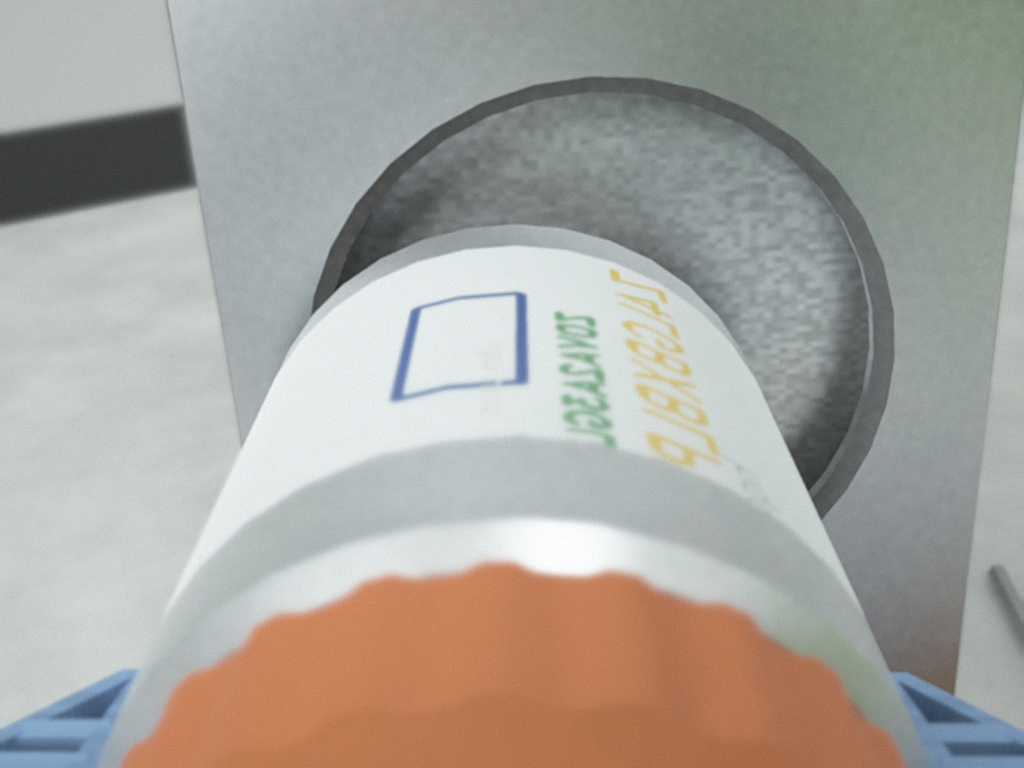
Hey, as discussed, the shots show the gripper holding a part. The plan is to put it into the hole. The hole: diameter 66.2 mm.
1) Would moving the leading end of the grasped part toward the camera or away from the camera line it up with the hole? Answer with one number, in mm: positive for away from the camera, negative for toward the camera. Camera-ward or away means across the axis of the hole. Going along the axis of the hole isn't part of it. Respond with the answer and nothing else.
-8.4
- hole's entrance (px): [599, 374]
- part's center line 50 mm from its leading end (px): [514, 744]
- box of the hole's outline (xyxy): [324, 96, 876, 604]
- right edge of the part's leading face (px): [745, 443]
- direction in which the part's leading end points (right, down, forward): [0.00, -0.40, 0.91]
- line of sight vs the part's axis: 28°
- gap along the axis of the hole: 4.3 mm
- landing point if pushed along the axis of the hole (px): [515, 443]
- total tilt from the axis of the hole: 0°
